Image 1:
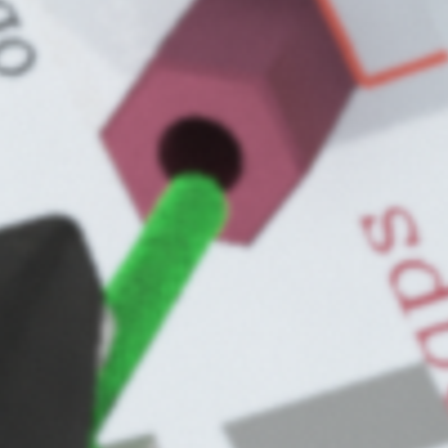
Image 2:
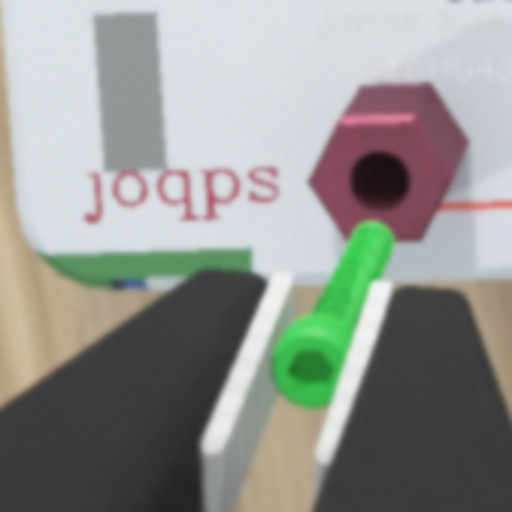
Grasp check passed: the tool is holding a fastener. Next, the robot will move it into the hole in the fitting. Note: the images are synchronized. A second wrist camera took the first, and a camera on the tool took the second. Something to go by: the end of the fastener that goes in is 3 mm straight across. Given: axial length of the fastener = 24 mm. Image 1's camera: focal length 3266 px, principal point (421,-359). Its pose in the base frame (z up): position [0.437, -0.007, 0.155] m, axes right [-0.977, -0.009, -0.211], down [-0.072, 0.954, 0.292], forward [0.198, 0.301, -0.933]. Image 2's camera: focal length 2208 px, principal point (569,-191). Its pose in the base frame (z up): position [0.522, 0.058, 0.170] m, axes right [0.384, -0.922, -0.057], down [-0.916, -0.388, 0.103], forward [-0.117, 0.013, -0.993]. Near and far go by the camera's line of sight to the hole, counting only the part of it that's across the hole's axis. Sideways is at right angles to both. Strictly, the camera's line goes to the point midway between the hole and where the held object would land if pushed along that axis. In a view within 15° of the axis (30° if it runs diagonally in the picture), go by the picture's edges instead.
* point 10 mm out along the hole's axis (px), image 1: (138,257)
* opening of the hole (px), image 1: (200,157)
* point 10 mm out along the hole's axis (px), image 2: (358,222)
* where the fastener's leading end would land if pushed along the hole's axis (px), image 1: (238,135)
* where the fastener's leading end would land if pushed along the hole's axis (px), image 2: (387,212)
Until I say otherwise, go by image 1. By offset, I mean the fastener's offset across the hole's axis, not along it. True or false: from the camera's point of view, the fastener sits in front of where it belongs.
True
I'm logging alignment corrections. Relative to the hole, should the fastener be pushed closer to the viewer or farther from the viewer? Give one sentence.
It should be pushed farther from the viewer.
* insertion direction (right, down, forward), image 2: [0.06, -0.10, 0.99]
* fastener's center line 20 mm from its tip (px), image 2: (322,347)
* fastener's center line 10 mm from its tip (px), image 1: (130,313)
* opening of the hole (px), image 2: (379,181)
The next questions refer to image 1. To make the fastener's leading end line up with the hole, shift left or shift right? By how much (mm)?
left, 1.0 mm
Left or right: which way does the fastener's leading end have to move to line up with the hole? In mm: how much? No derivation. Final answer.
left, 1.0 mm
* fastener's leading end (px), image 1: (196,204)
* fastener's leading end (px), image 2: (372,242)
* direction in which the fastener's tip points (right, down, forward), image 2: [0.06, -0.10, 0.99]
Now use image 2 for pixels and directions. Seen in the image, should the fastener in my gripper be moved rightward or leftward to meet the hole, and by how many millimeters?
Leftward, 1.5 mm
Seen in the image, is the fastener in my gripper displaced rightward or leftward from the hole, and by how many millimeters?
Rightward, 1.5 mm
